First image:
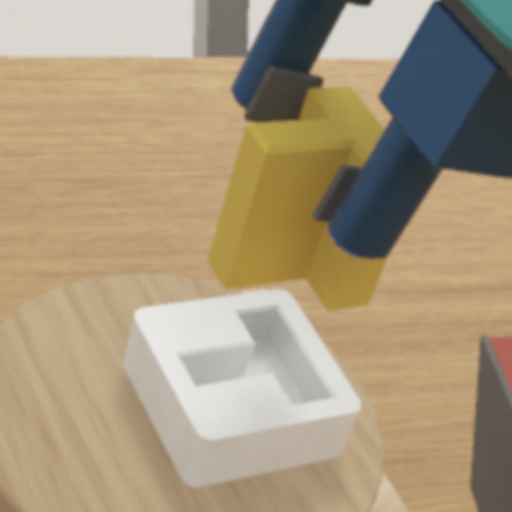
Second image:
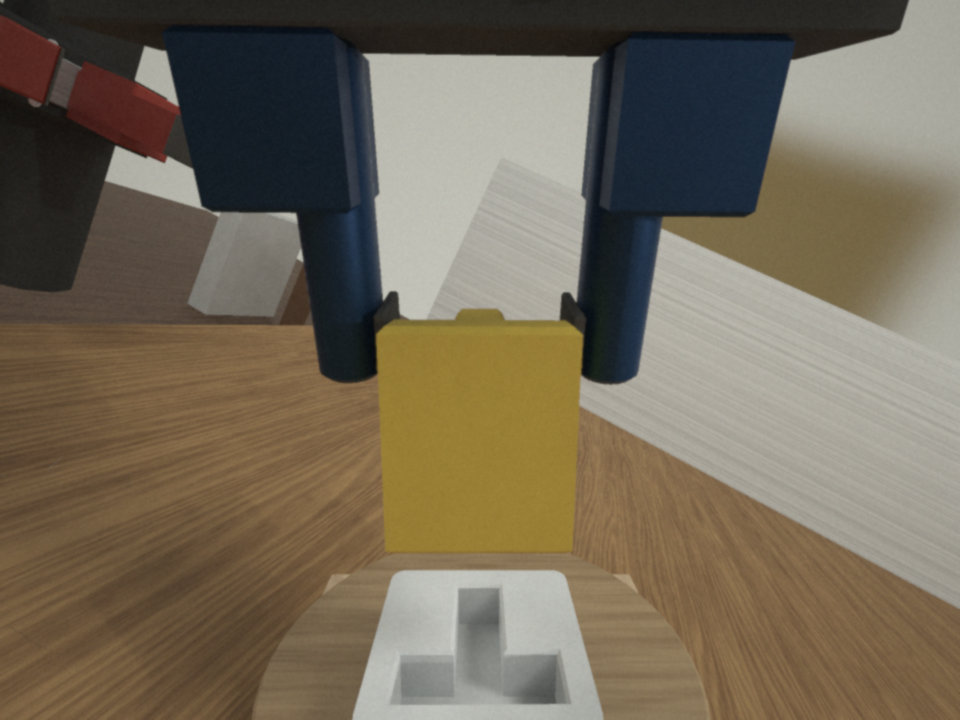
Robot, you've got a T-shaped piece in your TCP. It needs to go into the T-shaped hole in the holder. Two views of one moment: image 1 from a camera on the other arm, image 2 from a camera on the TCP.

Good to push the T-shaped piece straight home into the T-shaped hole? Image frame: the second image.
Yes. It's lined up and straight, so guide it straight in.
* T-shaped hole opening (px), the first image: (247, 359)
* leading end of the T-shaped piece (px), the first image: (276, 270)
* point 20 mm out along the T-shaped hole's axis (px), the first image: (266, 302)
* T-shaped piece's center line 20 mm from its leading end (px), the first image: (298, 206)
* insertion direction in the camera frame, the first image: [-0.26, 0.70, 0.67]
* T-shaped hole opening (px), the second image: (478, 634)
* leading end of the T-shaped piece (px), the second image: (479, 510)
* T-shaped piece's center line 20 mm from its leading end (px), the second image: (479, 421)
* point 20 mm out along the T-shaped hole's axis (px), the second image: (479, 555)
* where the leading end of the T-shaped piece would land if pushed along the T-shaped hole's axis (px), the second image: (478, 634)
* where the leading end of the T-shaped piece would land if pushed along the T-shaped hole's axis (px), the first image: (247, 359)
